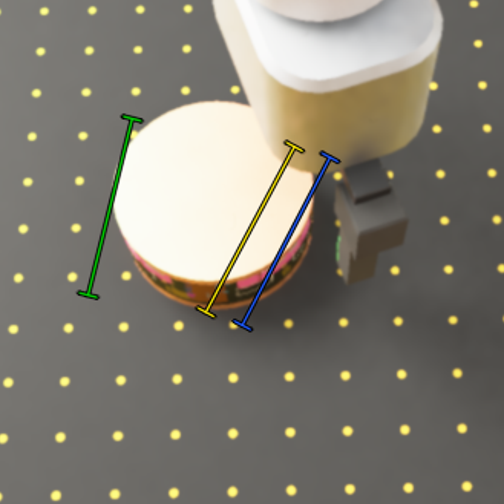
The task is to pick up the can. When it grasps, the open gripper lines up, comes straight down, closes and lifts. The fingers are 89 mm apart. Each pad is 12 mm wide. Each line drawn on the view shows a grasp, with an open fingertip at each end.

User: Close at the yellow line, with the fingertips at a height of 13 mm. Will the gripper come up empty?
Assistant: No.
